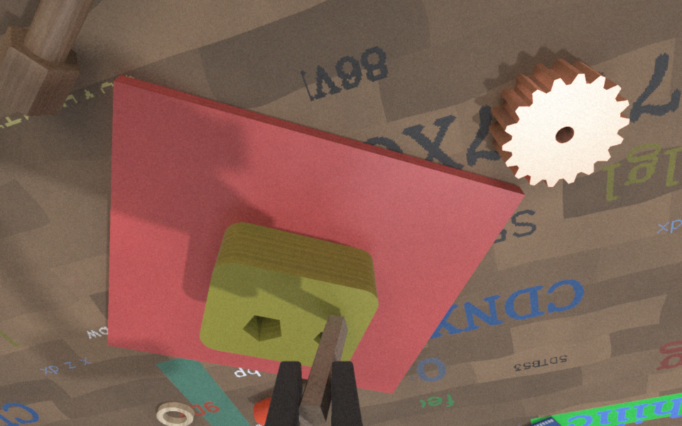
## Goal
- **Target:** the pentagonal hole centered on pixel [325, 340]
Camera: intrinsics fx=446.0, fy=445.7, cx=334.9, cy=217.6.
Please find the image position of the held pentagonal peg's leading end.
[336, 324]
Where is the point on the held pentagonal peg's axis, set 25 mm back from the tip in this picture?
[326, 360]
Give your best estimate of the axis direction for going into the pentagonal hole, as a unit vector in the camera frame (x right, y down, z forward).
[-0.02, -0.59, 0.81]
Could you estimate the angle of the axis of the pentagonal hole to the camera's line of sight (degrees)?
51
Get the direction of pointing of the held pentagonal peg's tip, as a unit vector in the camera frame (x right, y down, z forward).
[0.16, -0.33, 0.93]
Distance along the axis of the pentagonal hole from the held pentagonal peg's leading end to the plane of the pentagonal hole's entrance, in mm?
4.6 mm
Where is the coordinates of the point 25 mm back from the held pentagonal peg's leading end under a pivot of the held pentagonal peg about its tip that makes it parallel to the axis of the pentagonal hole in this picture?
[337, 375]
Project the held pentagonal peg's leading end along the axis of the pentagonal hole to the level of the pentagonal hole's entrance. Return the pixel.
[336, 316]
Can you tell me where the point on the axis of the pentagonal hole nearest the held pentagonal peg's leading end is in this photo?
[325, 348]
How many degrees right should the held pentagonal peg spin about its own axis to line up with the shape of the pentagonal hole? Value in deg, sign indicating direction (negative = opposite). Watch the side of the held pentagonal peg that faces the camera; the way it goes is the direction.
18
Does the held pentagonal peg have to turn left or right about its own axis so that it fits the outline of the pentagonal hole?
right
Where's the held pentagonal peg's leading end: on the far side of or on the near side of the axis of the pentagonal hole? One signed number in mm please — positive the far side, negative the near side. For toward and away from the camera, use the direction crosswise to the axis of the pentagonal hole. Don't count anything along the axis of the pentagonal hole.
-16.3
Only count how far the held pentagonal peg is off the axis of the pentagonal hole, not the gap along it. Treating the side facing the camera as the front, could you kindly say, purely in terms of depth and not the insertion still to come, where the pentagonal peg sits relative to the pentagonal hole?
In front of it
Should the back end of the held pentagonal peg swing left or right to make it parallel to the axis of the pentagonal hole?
right
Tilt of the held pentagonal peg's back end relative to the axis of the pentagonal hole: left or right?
left
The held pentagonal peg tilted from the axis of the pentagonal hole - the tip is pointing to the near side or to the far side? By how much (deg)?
17° to the far side
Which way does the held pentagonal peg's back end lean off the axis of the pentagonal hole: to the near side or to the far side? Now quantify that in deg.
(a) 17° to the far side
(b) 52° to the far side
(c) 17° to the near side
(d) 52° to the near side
c
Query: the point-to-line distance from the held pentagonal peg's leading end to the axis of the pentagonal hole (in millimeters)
17.1
